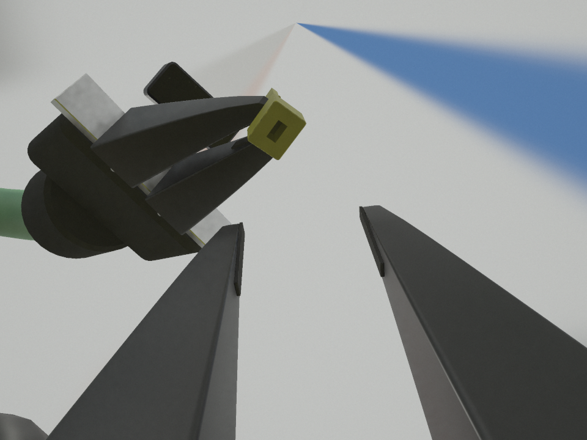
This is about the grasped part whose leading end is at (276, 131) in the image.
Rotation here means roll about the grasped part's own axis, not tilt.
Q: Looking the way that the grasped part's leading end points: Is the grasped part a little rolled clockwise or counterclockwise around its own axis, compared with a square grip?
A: clockwise
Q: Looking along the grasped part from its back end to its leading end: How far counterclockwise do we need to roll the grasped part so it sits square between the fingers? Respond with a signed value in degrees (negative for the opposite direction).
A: 17
